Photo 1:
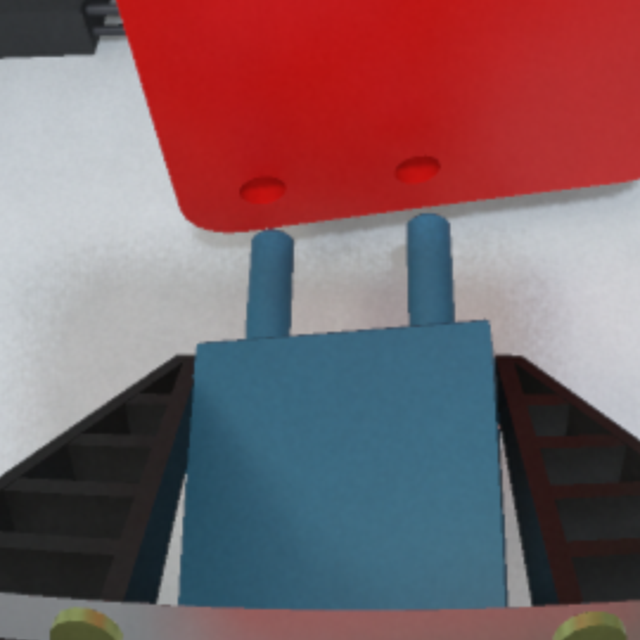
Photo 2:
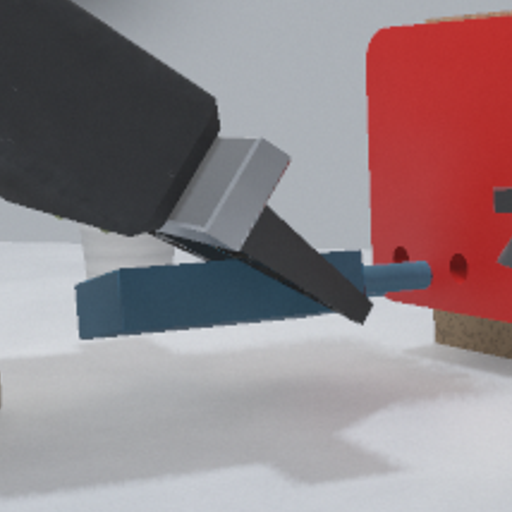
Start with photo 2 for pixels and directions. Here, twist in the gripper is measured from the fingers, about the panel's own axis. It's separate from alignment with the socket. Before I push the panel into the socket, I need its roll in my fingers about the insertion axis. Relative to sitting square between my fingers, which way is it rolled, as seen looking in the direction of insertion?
Counterclockwise
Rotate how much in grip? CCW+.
-11°
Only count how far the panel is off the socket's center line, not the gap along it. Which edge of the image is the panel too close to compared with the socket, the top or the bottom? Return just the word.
bottom
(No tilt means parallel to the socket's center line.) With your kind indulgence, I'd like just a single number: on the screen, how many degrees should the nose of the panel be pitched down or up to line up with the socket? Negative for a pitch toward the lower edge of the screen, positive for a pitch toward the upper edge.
+2°
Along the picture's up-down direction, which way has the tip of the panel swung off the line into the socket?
Downward
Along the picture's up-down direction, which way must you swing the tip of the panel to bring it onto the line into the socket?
Upward
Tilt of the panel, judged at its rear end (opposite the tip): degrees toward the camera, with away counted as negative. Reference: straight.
-9°
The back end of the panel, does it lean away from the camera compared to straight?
Yes
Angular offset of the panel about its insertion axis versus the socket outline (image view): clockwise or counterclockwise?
counterclockwise
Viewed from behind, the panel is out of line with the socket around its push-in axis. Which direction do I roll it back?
Clockwise
